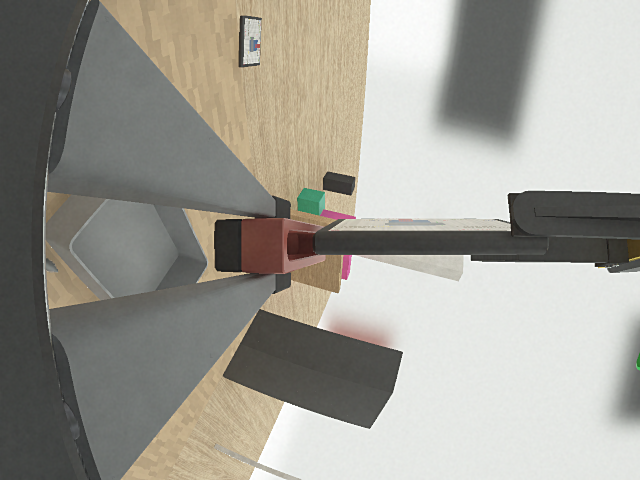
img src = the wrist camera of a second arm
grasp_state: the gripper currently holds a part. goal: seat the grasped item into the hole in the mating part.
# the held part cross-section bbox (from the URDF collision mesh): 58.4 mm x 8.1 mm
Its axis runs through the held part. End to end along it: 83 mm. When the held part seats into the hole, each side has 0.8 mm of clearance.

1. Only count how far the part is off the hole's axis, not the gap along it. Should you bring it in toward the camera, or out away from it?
In toward the camera
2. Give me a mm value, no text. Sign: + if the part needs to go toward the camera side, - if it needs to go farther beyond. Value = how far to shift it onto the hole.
9.2
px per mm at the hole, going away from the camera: 0.6
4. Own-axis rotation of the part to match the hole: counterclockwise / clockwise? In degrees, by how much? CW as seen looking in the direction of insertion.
8° clockwise
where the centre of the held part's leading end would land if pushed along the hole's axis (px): (314, 233)
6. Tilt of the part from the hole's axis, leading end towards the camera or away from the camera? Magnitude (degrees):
0°
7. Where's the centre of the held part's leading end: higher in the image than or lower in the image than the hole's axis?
higher
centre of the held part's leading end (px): (327, 233)
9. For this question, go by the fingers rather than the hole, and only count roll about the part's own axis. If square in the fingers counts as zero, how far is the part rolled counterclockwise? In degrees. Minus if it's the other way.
20
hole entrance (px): (309, 244)
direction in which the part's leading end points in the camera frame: [-0.98, 0.00, 0.20]
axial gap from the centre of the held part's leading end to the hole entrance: 5.3 mm
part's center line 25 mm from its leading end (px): (387, 233)
